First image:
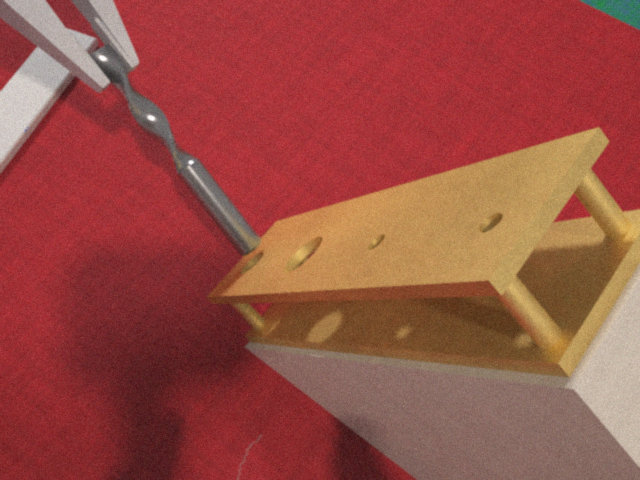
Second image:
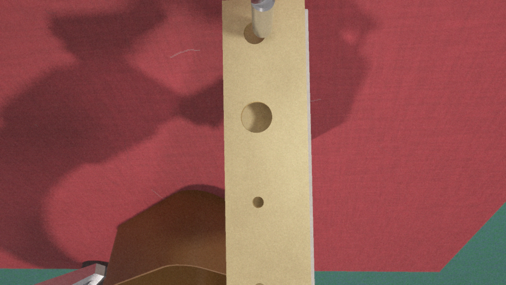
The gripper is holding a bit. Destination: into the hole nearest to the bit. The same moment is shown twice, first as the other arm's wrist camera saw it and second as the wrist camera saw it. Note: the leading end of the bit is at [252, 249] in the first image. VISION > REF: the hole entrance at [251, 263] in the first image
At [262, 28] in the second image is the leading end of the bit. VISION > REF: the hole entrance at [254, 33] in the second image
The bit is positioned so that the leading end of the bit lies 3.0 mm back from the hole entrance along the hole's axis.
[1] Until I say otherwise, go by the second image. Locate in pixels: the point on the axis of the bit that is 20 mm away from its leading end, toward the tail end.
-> [262, 13]
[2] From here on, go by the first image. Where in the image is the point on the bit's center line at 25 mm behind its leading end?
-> [206, 190]
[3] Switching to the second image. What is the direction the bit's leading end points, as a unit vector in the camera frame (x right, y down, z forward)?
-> [0.00, 0.03, 1.00]
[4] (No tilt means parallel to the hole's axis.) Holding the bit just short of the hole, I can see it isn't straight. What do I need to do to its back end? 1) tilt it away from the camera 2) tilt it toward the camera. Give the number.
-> 1
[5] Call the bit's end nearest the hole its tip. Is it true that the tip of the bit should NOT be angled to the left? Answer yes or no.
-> yes
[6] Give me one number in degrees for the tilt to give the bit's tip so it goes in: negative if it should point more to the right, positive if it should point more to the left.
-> -5°
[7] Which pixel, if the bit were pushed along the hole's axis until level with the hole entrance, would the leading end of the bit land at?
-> [262, 30]
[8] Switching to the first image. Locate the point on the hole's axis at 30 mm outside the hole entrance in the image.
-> [189, 198]
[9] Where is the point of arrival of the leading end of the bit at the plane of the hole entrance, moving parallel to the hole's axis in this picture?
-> [258, 255]
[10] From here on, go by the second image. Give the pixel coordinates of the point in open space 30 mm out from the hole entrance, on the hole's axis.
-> [246, 10]
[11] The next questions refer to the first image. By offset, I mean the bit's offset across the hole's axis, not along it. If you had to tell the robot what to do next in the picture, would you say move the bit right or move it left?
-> I'd say move it left.
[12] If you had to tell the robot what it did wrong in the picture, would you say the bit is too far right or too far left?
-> I'd say it's too far right.
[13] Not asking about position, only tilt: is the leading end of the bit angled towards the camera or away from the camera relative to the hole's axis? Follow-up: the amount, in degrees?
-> 1° towards
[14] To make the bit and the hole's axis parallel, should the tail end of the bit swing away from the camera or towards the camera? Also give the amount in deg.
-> 1° towards
